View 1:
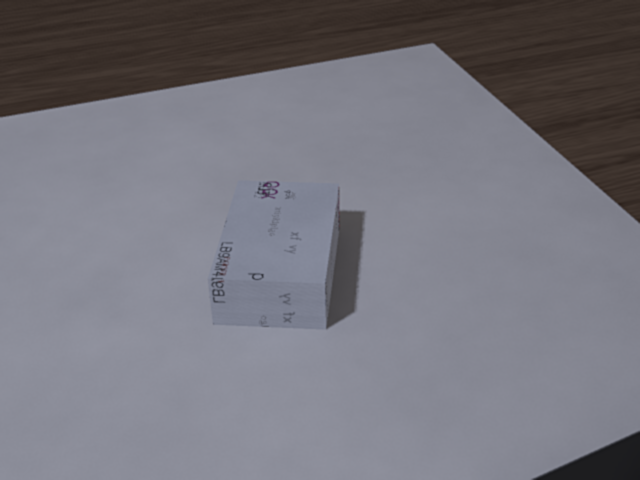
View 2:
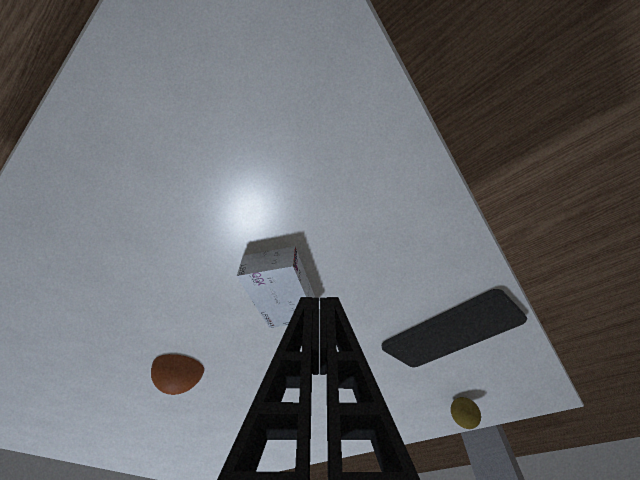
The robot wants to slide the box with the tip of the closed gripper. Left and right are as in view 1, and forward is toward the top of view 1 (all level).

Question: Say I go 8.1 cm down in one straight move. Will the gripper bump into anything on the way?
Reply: No.
